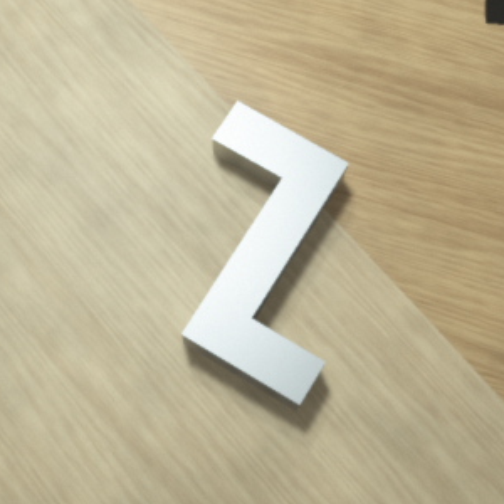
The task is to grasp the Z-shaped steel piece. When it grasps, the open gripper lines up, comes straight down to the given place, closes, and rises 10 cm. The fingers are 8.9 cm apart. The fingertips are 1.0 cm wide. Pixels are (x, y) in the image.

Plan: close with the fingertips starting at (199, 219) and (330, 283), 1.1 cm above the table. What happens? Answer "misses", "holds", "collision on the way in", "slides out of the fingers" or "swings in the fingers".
holds
